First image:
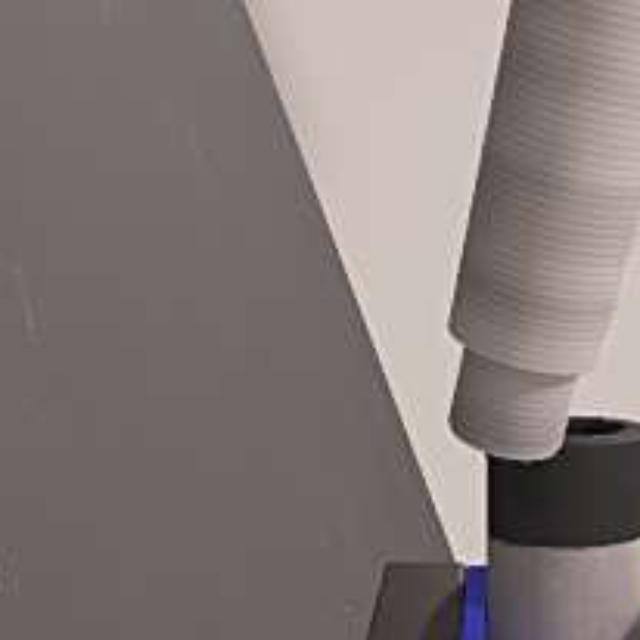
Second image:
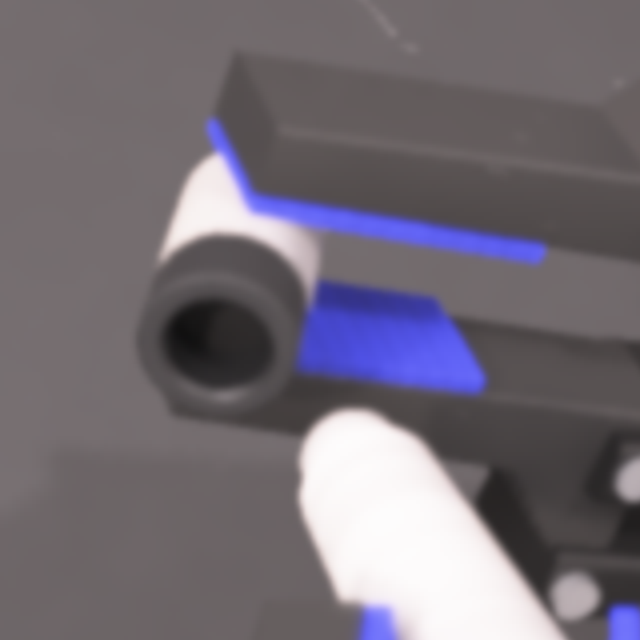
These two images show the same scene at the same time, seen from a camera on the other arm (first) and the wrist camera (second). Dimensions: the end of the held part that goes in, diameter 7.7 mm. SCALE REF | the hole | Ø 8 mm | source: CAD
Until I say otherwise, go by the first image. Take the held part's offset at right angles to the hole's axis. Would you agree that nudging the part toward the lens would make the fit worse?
Yes
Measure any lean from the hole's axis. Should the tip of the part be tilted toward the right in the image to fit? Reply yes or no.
yes
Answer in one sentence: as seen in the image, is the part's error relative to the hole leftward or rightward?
Its error is leftward.
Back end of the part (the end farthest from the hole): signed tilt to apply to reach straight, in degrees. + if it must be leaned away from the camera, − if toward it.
14.2°
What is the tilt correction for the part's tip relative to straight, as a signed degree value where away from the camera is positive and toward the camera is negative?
-14.2°
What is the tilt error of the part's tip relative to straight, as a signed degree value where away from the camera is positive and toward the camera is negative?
+14.2°
